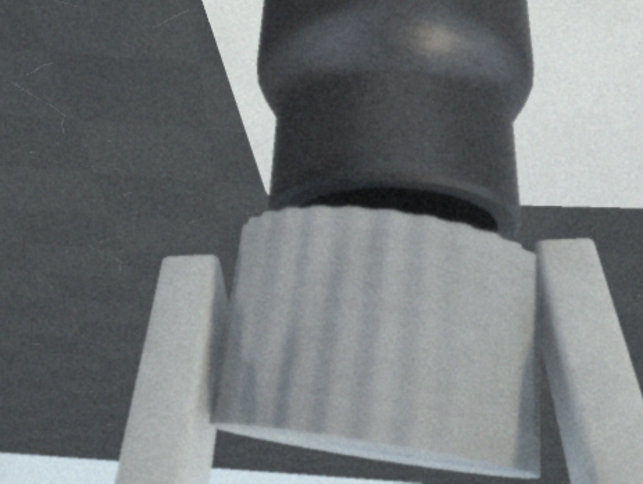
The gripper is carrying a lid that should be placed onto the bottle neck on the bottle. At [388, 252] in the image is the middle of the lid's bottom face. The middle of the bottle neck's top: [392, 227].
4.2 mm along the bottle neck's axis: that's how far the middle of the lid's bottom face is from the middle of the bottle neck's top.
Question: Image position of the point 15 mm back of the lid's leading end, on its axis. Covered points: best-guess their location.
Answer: [377, 376]
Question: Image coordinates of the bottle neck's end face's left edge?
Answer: [273, 223]
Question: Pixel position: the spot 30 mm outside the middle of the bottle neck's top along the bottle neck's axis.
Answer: [391, 480]
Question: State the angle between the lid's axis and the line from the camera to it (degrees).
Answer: 76.8
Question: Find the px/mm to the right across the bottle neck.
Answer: 7.3
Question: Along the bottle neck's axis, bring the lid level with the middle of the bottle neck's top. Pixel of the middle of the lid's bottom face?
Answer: [389, 220]
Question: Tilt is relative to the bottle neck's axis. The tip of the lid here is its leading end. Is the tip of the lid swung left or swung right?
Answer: It's swung right.
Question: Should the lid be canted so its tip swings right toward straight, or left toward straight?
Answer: Left
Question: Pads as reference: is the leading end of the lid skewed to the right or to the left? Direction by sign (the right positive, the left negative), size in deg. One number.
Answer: 9.1
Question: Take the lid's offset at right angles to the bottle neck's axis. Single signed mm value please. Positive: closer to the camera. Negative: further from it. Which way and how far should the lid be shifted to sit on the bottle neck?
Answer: -3
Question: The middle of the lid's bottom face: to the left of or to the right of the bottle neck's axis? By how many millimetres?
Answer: 0 mm
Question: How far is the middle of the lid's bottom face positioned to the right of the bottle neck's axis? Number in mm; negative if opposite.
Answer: 0
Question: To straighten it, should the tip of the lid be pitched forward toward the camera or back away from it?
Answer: The tip should be pitched back away from the camera.
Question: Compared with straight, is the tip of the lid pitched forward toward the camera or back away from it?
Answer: The tip is pitched forward toward the camera.
